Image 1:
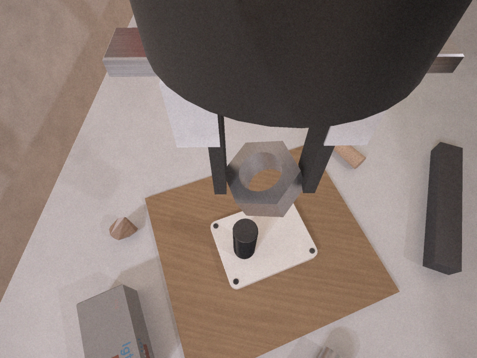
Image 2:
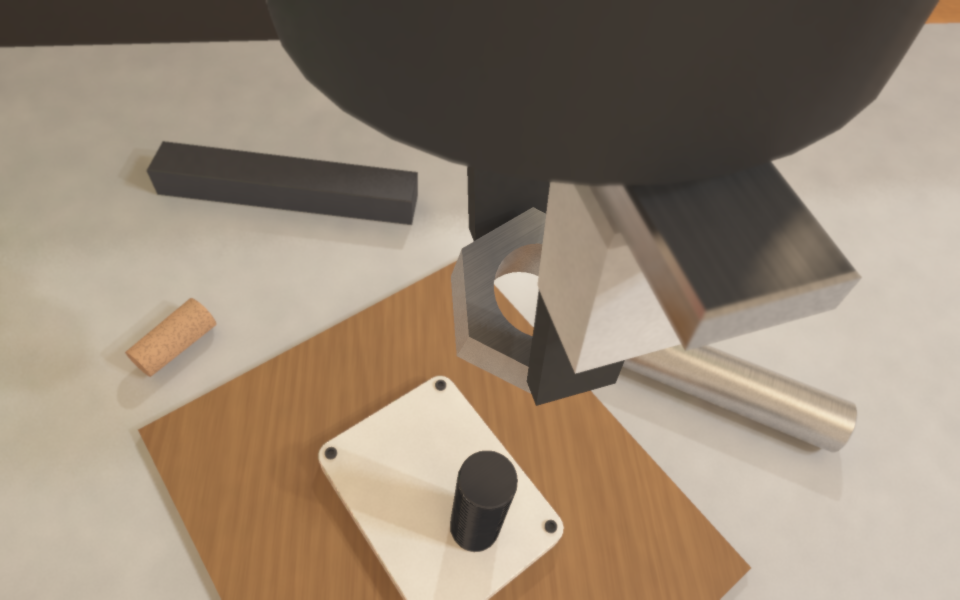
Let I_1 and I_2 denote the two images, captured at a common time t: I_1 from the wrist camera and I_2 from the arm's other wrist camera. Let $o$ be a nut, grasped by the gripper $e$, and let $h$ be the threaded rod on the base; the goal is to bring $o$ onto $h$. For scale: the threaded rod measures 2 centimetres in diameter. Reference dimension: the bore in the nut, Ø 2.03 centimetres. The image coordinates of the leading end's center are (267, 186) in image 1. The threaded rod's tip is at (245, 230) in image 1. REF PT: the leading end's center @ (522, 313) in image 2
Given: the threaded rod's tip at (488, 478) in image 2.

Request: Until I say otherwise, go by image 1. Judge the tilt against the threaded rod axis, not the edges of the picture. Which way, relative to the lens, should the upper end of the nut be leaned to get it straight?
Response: Away from the lens
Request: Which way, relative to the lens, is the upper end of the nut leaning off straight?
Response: Toward the lens
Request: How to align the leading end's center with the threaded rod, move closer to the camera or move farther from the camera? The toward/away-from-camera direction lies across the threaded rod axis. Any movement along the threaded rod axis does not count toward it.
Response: Farther
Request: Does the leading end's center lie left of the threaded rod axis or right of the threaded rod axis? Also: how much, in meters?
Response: Right, 0.0101 m
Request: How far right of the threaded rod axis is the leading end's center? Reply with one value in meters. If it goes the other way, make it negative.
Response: 0.0101
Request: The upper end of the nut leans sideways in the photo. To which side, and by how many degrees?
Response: Left, 17°
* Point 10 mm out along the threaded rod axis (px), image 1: (245, 225)
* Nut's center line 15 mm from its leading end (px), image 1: (261, 173)
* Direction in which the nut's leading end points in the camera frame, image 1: [0.30, 0.44, 0.84]
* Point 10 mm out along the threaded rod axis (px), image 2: (491, 466)
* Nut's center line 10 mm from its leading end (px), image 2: (534, 300)
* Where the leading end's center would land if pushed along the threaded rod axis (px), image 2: (489, 447)
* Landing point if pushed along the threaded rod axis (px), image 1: (258, 234)
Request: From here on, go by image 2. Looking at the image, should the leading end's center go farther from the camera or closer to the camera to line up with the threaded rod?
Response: Closer
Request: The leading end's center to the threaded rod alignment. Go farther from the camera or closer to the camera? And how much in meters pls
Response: Closer, 0.0101 m
